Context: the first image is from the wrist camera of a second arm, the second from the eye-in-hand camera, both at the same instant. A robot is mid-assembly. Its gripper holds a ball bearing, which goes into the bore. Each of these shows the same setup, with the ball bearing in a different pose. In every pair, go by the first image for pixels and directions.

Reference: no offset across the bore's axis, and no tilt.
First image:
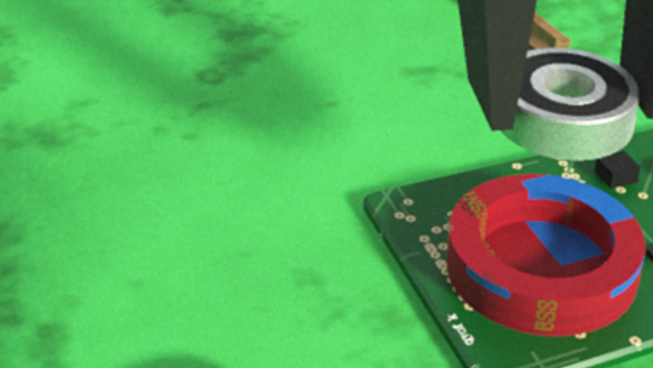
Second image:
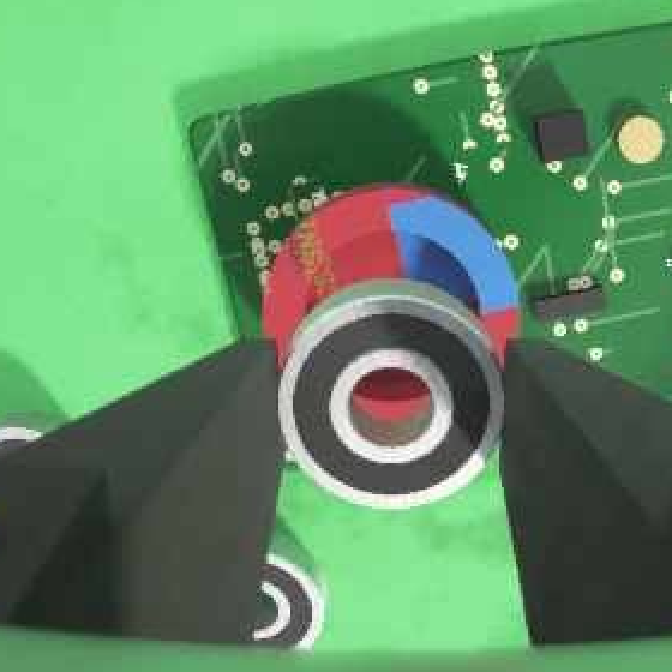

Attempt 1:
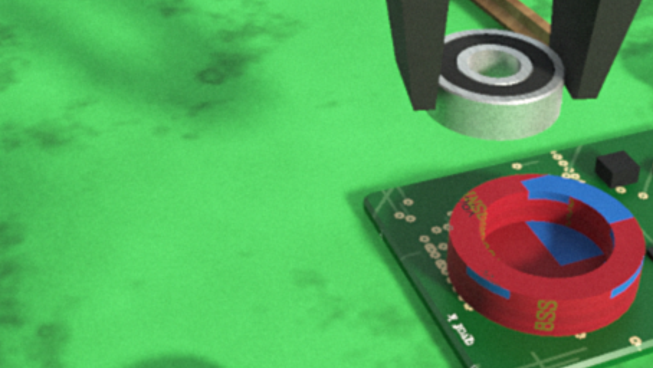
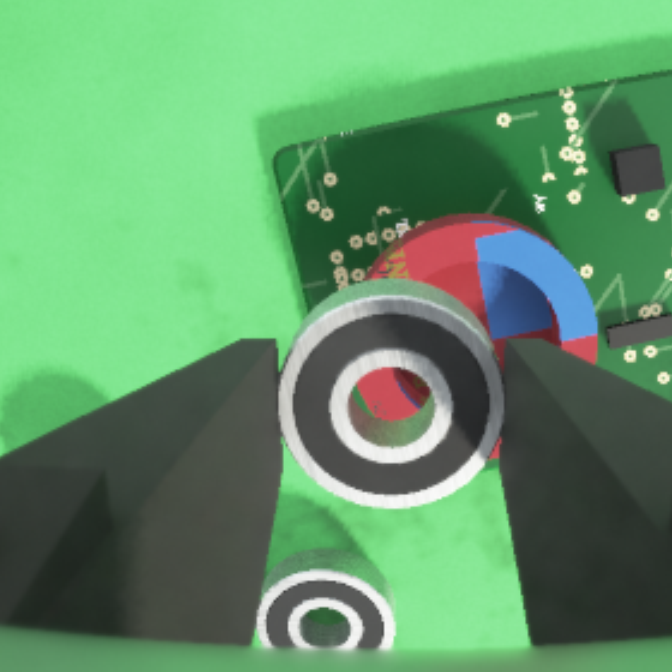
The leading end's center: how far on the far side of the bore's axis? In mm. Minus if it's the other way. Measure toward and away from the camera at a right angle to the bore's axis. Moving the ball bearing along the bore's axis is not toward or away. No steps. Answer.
0.1
